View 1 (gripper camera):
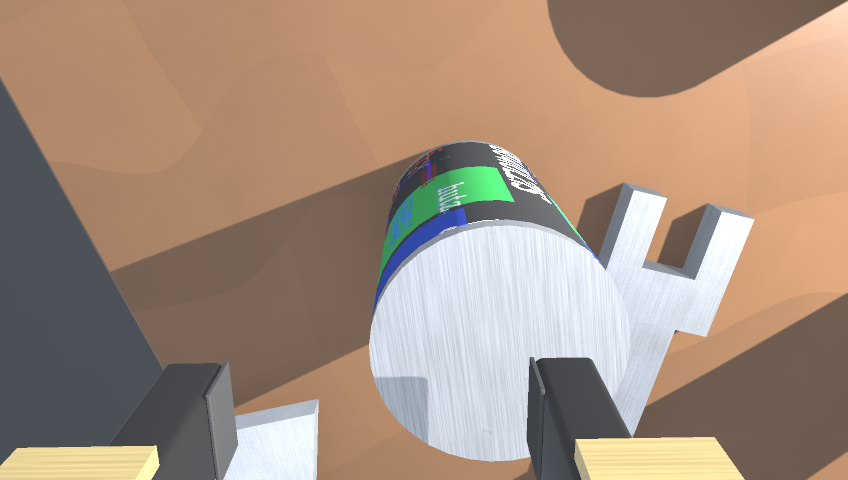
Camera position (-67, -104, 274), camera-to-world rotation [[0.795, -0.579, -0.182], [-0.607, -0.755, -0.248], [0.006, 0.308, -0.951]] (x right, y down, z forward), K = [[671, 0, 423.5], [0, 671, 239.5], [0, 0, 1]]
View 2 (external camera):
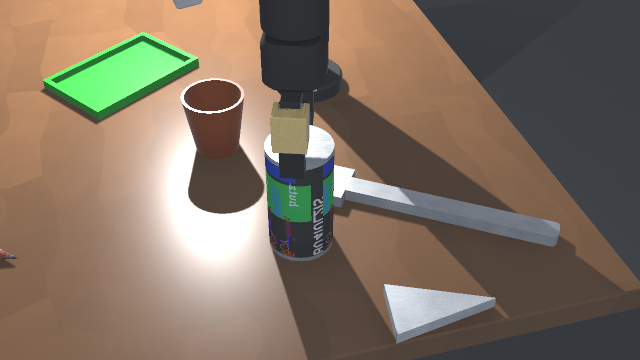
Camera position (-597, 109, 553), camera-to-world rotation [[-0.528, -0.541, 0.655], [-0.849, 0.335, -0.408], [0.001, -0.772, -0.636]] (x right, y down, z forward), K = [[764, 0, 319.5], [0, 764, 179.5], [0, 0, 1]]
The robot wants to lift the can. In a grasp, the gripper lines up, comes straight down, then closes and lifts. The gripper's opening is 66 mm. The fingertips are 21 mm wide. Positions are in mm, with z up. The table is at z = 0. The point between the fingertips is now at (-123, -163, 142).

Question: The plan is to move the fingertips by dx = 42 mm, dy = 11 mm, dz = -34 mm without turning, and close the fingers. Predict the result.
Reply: It slips out as the fingers close.

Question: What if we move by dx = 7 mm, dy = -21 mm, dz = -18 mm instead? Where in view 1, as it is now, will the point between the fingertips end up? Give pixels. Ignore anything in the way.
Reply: (456, 405)

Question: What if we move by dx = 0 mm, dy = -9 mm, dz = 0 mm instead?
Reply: (404, 427)

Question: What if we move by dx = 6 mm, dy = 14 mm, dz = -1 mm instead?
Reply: (361, 338)

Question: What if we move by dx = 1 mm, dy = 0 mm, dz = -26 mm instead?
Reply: (389, 346)

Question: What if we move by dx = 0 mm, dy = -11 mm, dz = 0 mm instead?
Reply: (410, 435)

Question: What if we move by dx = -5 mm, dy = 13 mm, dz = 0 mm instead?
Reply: (328, 374)

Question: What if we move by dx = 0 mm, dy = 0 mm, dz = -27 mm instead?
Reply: (386, 347)
